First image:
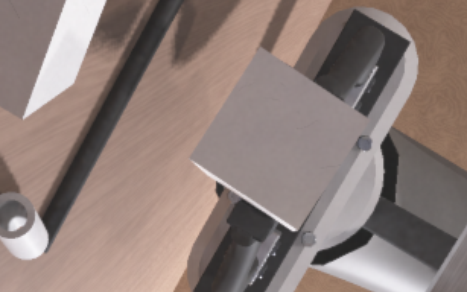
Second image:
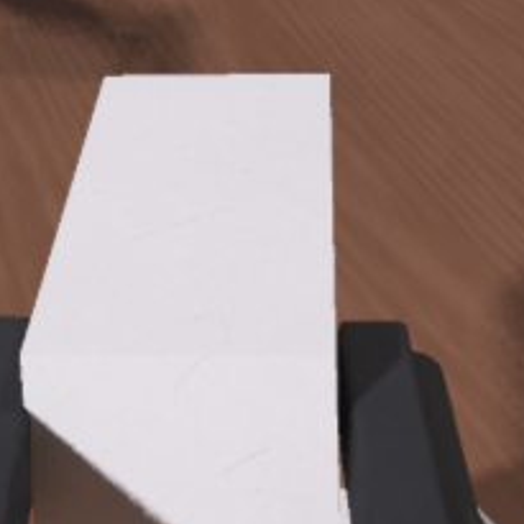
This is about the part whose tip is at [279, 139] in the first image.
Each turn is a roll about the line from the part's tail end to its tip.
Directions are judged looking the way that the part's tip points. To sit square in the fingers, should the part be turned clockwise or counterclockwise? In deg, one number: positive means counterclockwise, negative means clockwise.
-3
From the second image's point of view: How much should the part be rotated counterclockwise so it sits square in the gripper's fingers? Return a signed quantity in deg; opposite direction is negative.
-3
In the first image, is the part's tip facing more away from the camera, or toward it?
toward
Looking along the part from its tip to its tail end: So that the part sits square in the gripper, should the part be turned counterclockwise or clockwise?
counterclockwise
